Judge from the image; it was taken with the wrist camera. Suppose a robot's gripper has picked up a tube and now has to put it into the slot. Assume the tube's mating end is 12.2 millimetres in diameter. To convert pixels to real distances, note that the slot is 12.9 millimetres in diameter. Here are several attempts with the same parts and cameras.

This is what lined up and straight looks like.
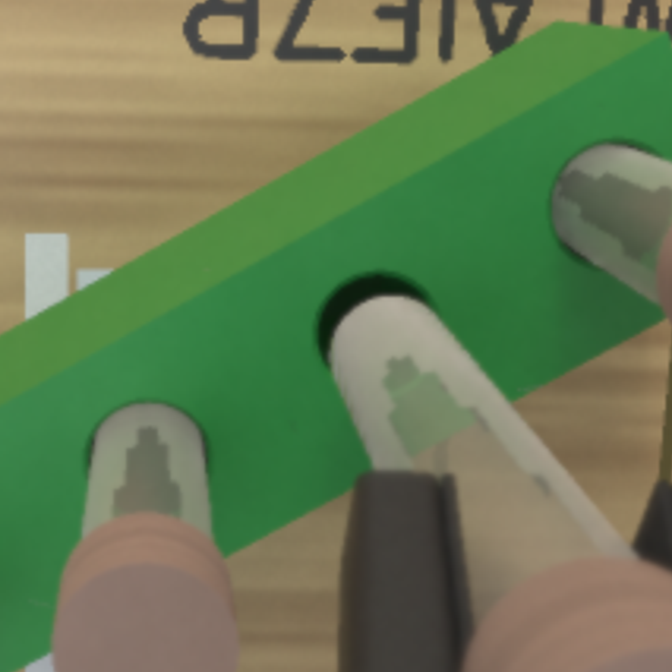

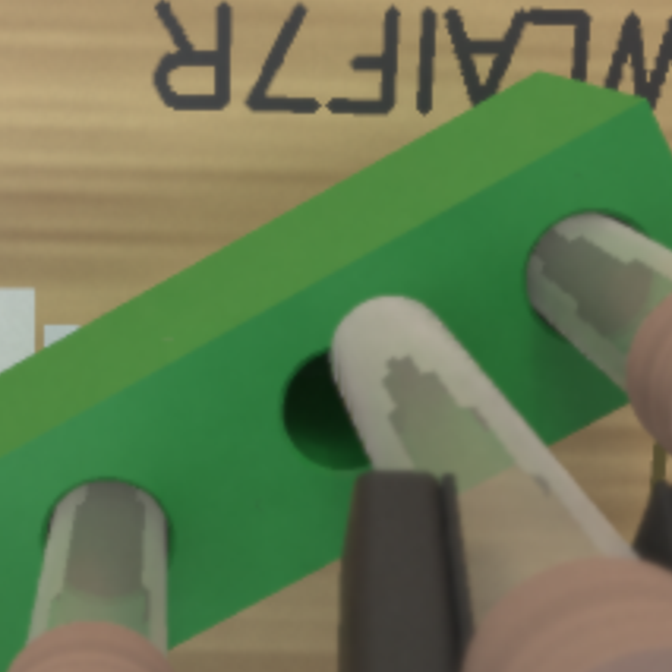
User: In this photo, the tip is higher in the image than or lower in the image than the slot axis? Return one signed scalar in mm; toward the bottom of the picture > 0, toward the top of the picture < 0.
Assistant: -6.1
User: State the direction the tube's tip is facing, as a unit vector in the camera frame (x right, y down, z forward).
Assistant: [-0.04, -0.26, 0.96]
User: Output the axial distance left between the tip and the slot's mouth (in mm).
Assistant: 0.2 mm

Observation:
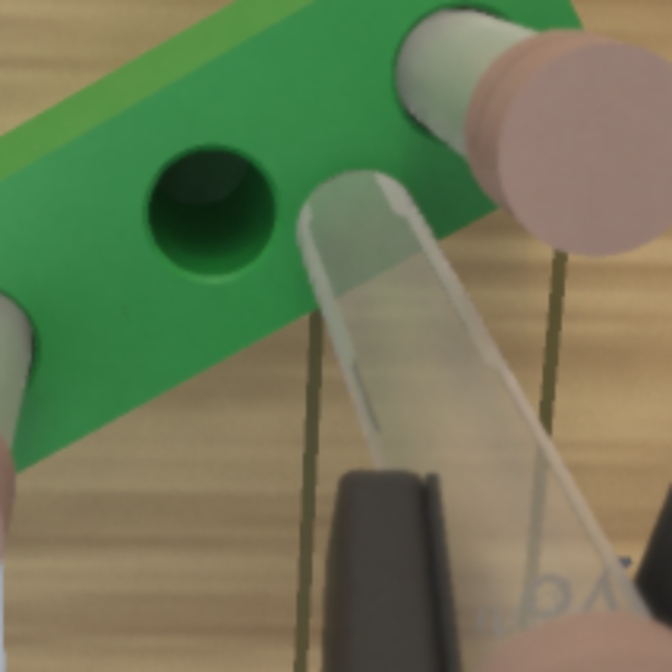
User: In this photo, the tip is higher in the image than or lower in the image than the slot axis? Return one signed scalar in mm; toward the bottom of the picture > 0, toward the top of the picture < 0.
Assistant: 0.8
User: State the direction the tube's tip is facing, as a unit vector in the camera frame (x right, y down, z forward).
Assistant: [-0.08, -0.44, 0.90]
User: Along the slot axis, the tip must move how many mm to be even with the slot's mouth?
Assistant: Unclear from nearly end-on: about 0 to 12 mm. A side view would settle it.

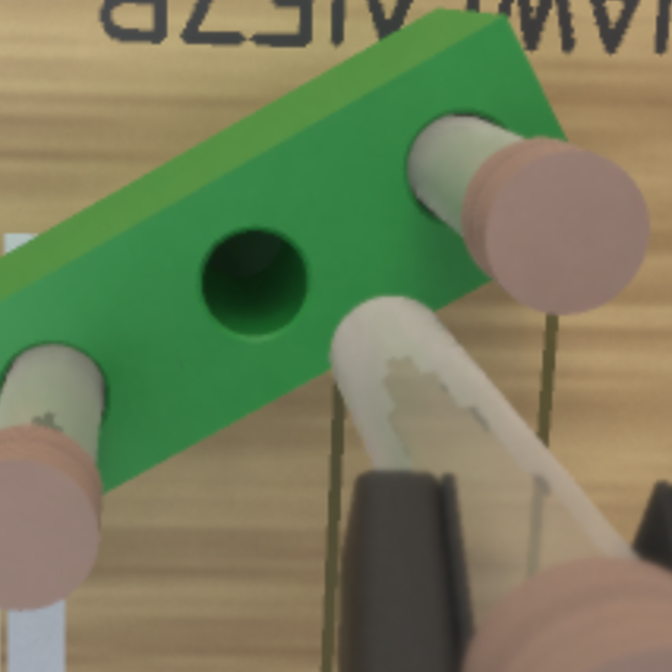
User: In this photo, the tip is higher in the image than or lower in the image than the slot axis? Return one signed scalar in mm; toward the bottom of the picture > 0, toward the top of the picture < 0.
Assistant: 1.2
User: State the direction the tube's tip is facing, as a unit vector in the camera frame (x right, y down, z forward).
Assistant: [-0.04, -0.26, 0.96]
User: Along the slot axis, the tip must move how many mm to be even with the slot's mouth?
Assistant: Unclear from nearly end-on: about 23 to 45 mm. A side view would settle it.

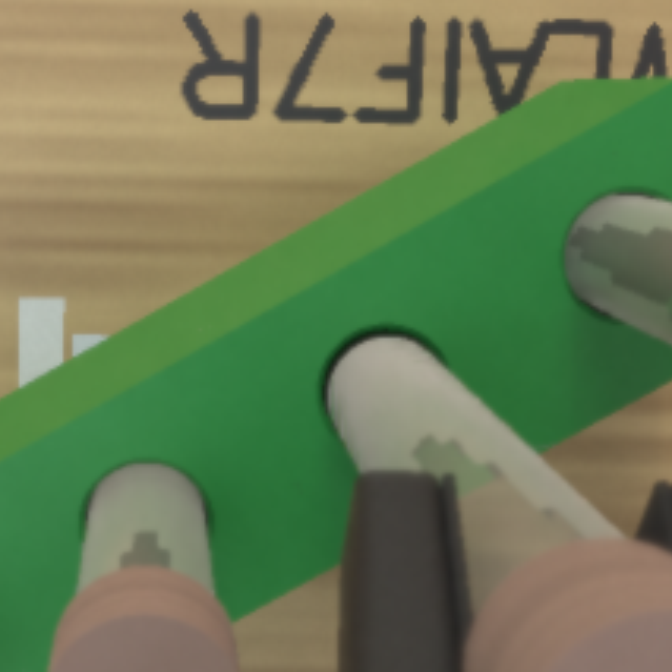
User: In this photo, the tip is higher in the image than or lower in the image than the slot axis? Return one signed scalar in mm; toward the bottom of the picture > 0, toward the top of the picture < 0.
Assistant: 0.2
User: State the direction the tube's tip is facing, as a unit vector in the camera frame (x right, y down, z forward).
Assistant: [-0.04, -0.20, 0.98]
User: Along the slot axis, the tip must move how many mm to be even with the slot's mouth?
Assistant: Unclear from nearly end-on: about 0 to 10 mm. A side view would settle it.

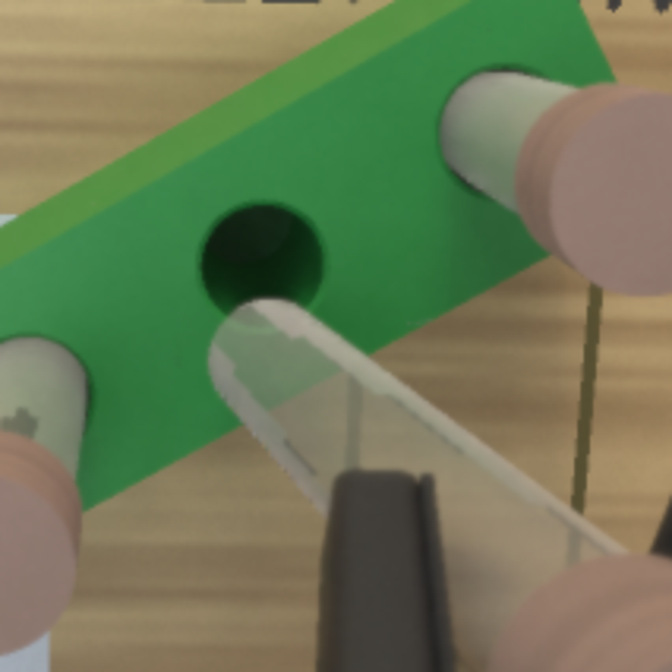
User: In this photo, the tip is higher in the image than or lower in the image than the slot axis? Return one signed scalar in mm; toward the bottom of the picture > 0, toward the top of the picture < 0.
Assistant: 7.8
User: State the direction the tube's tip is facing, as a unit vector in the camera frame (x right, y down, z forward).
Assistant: [-0.20, -0.26, 0.95]
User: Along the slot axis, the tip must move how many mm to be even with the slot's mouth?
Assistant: Unclear from nearly end-on: about 0 to 17 mm. A side view would settle it.

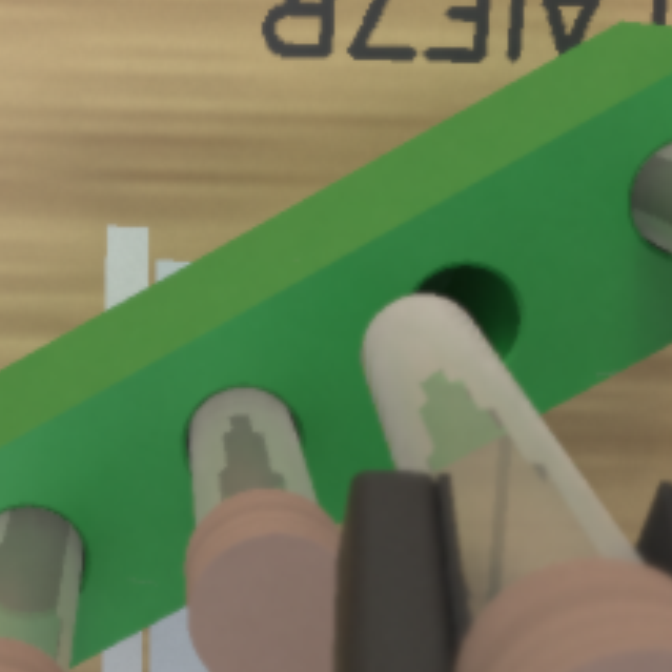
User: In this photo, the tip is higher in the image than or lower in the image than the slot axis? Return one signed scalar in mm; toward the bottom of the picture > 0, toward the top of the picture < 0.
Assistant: -0.6
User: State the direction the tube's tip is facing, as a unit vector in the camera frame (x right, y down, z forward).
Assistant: [0.00, -0.27, 0.96]
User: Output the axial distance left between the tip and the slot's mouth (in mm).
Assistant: 17.5 mm

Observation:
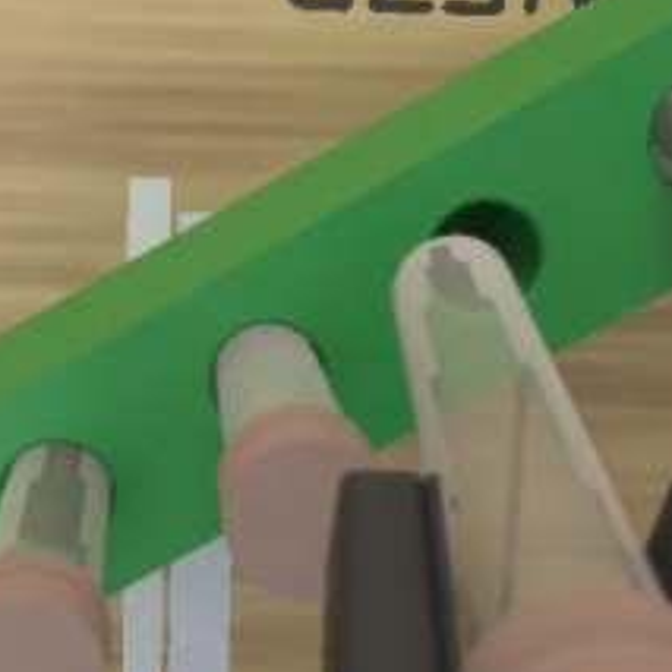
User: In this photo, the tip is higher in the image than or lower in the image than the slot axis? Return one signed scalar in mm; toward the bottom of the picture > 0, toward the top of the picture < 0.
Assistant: -0.2
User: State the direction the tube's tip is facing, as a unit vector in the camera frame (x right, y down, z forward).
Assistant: [0.04, -0.35, 0.94]
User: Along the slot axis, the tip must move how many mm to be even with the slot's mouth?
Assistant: Unclear from nearly end-on: about 11 to 32 mm. A side view would settle it.
